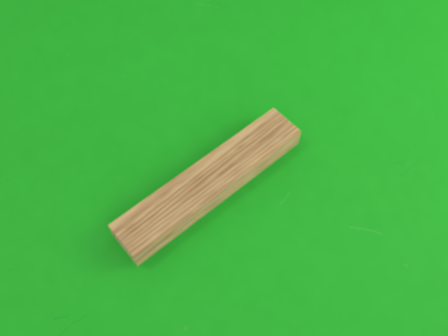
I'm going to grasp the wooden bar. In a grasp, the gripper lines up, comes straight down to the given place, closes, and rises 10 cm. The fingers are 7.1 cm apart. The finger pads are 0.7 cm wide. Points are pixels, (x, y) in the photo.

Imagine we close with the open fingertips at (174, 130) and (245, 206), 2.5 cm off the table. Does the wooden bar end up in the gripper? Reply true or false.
false
